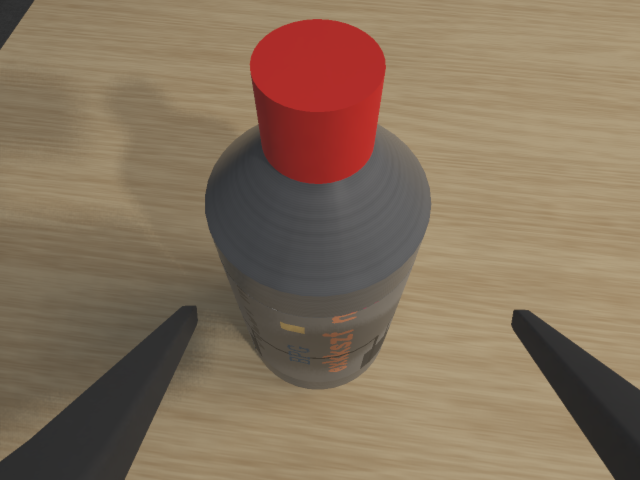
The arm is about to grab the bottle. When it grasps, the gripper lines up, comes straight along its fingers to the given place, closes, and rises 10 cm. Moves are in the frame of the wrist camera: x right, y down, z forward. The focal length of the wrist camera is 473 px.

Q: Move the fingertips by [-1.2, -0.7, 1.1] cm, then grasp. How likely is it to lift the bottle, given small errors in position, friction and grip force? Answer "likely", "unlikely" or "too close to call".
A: too close to call

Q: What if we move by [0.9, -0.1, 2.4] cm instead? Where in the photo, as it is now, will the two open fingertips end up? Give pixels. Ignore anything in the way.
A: [241, 299] and [509, 302]

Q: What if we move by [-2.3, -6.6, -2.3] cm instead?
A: [78, 60] and [455, 64]

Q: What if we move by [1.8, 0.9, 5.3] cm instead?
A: [275, 315] and [503, 318]

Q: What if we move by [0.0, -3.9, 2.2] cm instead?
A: [213, 189] and [486, 192]

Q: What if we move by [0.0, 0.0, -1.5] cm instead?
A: [182, 322] and [535, 327]

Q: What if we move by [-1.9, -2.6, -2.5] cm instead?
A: [92, 222] and [475, 227]
